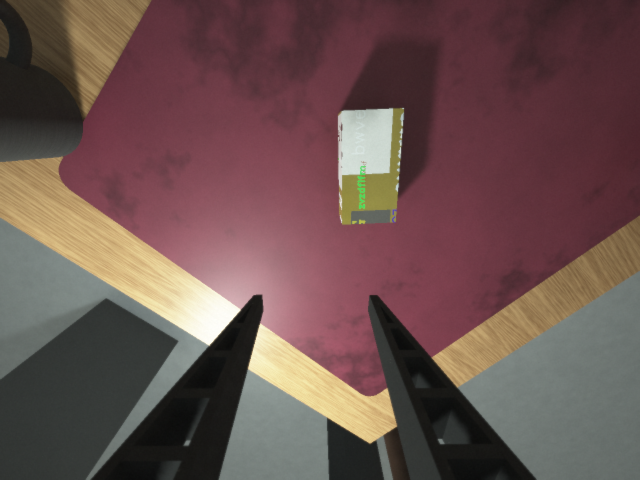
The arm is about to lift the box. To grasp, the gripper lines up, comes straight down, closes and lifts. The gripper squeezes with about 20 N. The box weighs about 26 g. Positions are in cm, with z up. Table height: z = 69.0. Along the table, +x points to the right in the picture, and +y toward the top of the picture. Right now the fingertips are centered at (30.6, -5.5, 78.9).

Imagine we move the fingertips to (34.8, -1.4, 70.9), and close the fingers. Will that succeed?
Yes.
